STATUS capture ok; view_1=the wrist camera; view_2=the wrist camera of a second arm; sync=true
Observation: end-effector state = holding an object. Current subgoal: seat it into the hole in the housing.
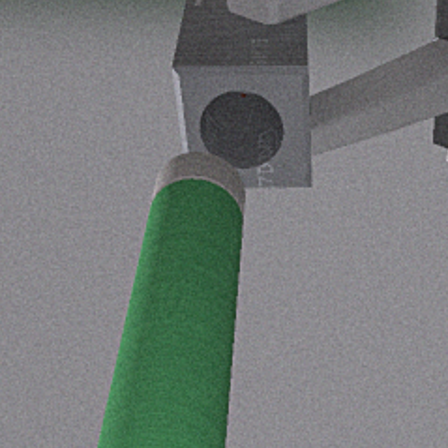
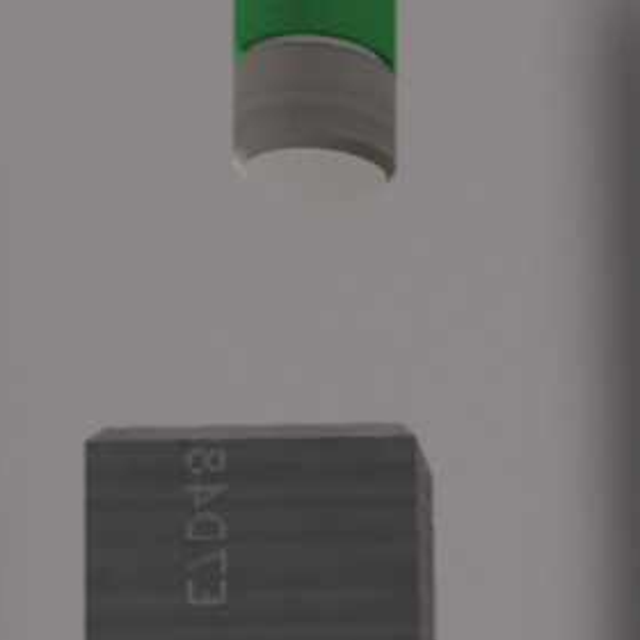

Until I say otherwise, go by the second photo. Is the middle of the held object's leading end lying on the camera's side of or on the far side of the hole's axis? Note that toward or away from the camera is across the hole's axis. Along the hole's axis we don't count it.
Far side
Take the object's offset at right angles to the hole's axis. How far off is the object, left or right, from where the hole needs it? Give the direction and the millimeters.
2.9 mm right
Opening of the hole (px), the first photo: x=241, y=130
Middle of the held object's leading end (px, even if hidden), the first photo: x=201, y=190
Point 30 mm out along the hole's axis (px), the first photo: x=235, y=210
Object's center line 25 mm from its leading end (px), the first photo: x=189, y=269
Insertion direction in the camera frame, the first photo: [-0.08, -0.66, 0.74]
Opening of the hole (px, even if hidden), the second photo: x=286, y=447
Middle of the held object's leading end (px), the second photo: x=316, y=175
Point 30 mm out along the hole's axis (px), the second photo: x=282, y=113
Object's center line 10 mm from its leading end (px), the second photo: x=316, y=72
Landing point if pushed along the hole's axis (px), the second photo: x=319, y=456
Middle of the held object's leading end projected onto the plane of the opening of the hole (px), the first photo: x=210, y=120
